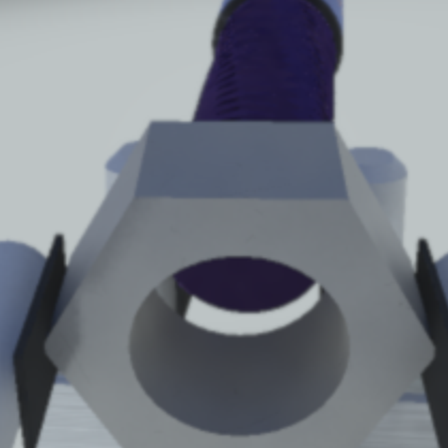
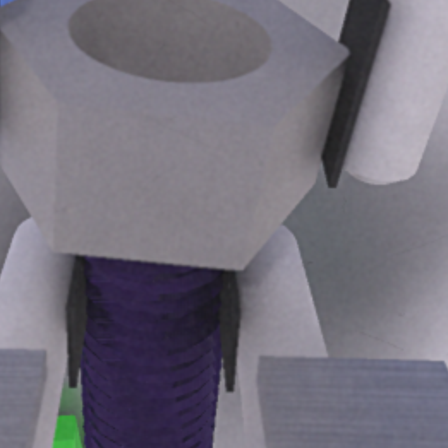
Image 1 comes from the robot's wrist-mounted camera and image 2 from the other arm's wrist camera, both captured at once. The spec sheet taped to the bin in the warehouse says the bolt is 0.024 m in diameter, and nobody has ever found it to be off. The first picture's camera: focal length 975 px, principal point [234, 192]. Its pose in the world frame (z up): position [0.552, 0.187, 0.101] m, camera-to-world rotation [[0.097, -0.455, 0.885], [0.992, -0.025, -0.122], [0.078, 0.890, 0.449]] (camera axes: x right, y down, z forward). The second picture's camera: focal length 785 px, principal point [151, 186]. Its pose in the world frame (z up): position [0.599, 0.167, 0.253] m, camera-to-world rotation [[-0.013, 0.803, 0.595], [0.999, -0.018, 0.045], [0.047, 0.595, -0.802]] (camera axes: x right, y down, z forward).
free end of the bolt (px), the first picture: [243, 245]
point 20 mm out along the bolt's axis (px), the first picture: [227, 335]
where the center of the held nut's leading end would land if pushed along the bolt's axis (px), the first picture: [242, 244]
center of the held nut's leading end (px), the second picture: [153, 168]
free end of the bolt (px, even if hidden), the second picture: [154, 185]
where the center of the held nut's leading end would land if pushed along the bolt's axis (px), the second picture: [153, 185]
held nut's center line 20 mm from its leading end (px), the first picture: [239, 348]
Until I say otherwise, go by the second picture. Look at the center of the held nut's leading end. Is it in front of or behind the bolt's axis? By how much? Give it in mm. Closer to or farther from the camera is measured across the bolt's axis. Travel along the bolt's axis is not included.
behind, 0.1 mm
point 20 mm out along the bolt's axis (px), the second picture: [156, 57]
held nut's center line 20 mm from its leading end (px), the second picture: [170, 35]
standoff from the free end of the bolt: 2.9 mm
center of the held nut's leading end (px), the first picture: [240, 256]
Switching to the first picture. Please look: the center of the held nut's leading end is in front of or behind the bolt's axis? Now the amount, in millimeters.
0.0 mm
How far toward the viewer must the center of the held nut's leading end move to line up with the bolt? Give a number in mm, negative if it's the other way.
0.0
